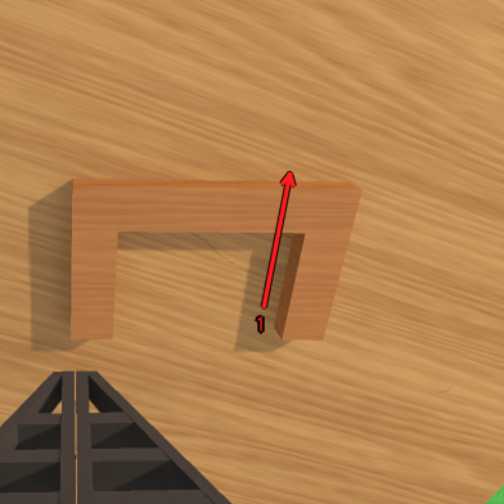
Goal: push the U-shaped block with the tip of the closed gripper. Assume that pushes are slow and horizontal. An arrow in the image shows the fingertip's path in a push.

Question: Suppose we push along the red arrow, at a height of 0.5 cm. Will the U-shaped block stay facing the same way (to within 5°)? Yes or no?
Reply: No
